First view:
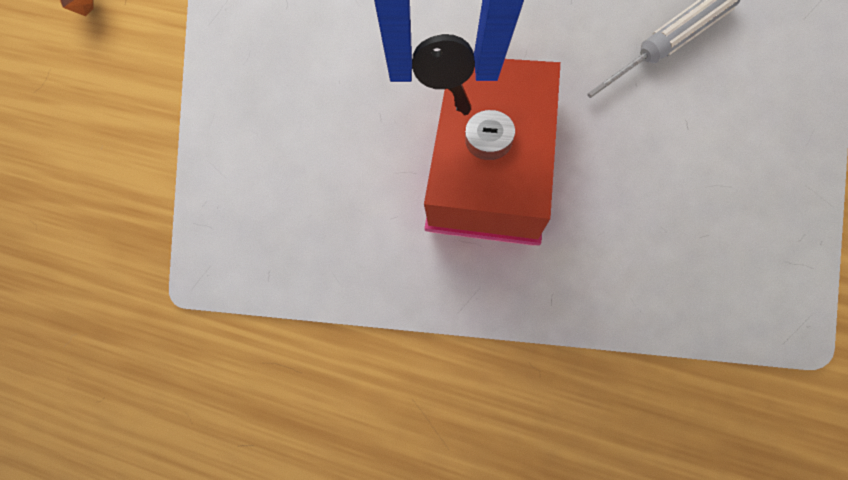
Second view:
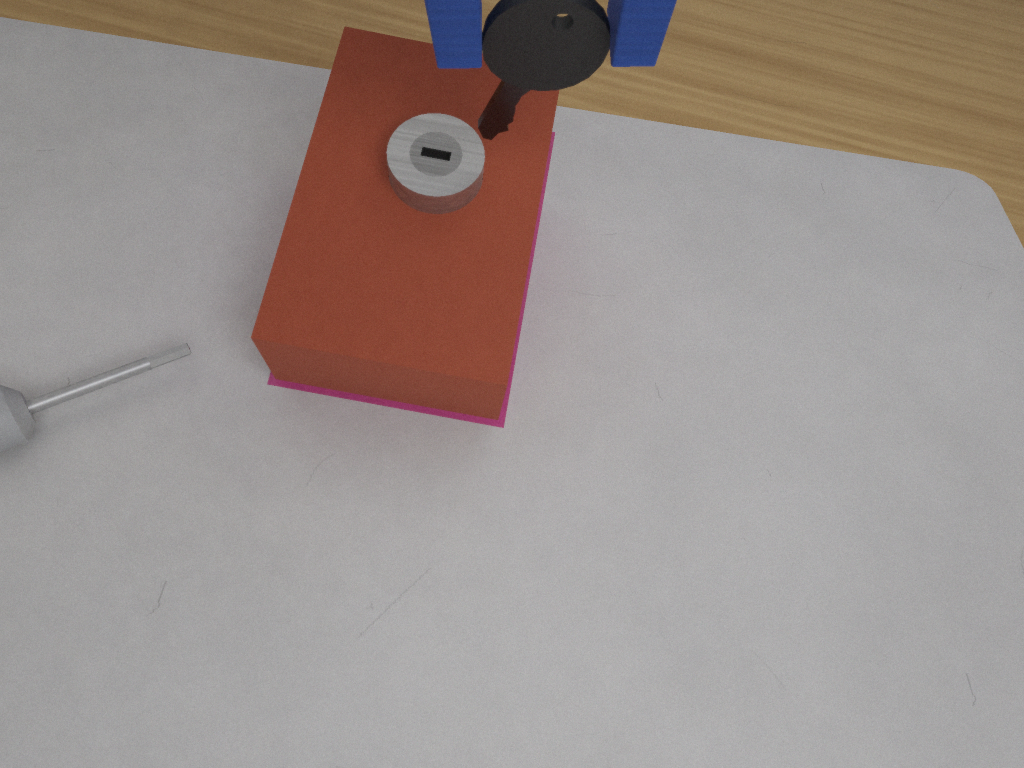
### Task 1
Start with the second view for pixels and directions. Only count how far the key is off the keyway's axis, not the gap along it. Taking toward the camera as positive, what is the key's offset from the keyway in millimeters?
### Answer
2 mm
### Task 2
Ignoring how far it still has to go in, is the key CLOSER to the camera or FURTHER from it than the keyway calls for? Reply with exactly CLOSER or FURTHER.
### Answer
CLOSER
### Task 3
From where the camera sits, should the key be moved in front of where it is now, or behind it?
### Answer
behind
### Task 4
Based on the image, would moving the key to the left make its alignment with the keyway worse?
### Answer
No
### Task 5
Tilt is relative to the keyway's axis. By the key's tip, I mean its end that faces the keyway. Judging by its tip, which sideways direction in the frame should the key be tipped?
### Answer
Right
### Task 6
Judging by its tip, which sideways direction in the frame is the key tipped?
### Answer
Left
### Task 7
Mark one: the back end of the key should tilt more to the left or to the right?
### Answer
left
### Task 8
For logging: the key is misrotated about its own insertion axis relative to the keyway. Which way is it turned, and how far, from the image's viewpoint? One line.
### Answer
counterclockwise 10 degrees
